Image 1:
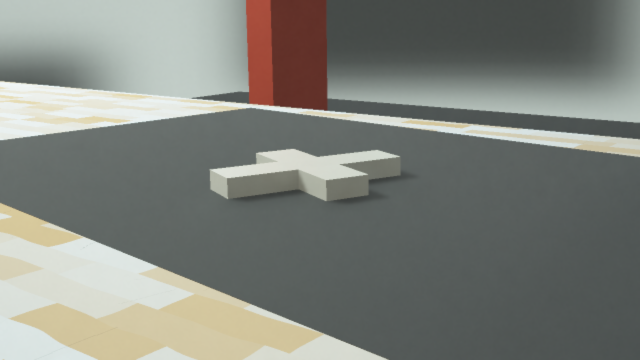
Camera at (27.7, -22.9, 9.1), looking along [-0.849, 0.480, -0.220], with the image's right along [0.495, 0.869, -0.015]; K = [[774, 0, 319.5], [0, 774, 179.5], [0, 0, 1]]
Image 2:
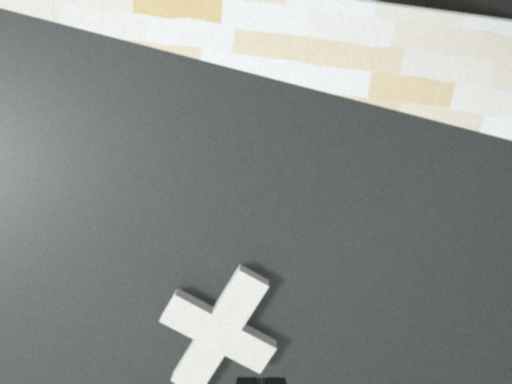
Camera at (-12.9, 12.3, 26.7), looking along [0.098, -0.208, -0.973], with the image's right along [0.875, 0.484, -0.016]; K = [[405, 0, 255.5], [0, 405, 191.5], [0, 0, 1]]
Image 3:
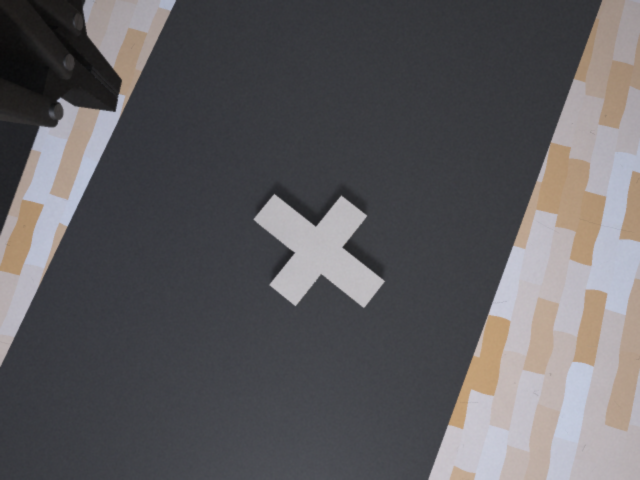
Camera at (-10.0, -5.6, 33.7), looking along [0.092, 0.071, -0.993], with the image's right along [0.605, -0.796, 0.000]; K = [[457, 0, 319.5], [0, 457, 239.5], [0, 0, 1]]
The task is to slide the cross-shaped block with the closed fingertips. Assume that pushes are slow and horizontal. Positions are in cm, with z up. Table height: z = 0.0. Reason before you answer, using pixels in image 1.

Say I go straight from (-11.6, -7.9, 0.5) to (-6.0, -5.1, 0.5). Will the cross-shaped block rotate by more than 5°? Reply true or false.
Center of mass: (308, 172)
Path: (205, 168) to (298, 180)
Looking along the push, its line passes 2.0 cm right of the center of mass.
Pushing on the right turns it counterclockwise.
Answer: true
